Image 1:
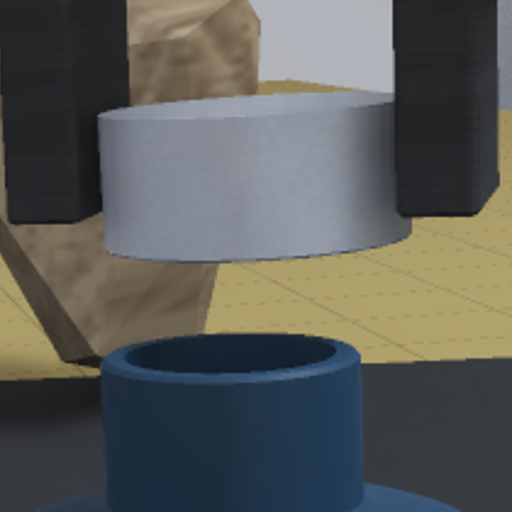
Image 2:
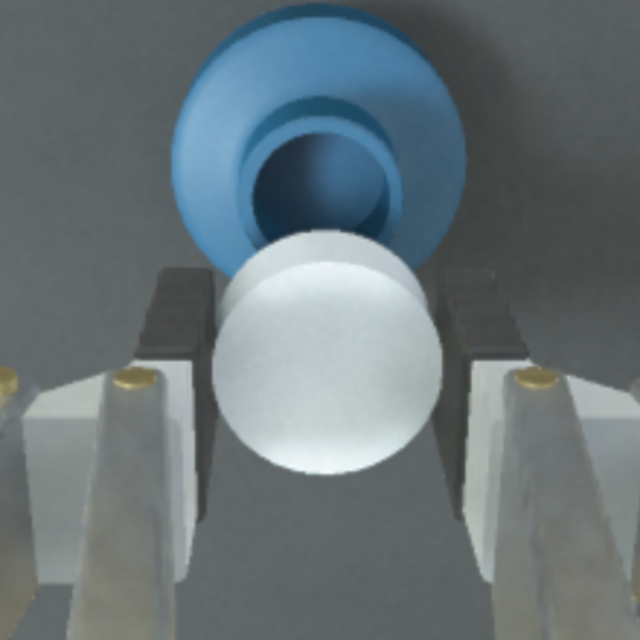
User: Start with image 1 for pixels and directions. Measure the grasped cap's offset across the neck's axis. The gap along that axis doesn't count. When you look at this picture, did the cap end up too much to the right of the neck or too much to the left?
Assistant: right
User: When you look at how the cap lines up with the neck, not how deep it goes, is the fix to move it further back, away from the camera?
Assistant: No
